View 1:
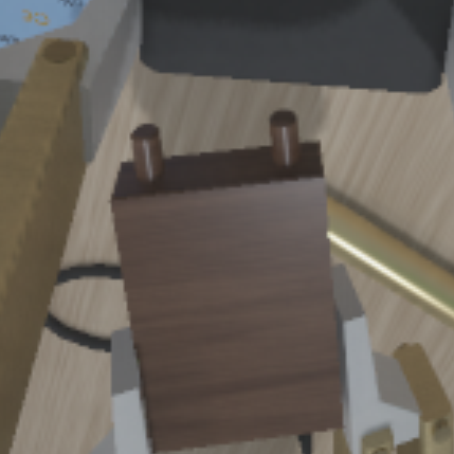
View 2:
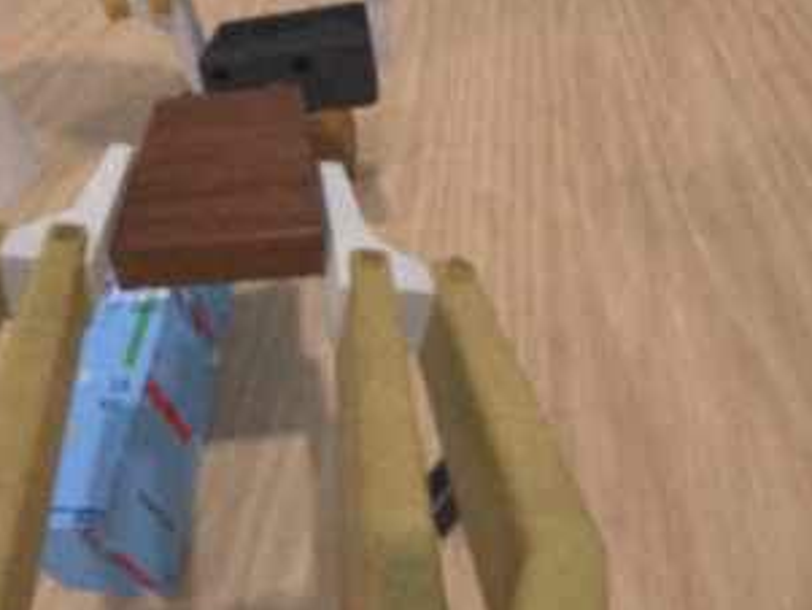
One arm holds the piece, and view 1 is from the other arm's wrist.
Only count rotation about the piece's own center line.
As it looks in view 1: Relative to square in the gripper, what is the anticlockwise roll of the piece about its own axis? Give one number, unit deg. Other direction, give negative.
-12.1
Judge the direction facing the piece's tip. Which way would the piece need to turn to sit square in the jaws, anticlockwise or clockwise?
Anticlockwise
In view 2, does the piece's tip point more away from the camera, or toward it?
Away
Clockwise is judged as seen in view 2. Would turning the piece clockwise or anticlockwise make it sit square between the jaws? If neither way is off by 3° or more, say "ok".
Clockwise
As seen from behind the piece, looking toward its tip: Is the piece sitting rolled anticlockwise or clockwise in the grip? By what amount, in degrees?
12.1° anticlockwise
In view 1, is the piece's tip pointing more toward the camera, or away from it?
Toward
